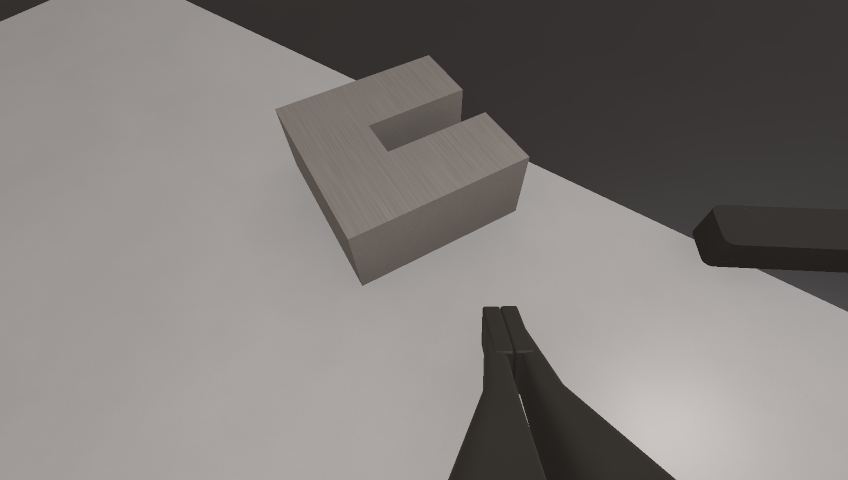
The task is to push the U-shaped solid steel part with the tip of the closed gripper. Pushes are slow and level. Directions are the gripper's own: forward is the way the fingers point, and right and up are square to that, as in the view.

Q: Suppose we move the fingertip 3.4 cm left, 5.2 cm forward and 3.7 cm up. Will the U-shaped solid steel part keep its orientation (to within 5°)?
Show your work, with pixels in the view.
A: The push goes from (498, 325) to (403, 187).
In the view, it goes mostly up.
The center of mass is at (393, 163). Projected to the push's height, it's at (394, 175).
The push's line passes through the center of mass.
Pushing up, through the center of mass, slides it with almost no turn.
Answer: Yes
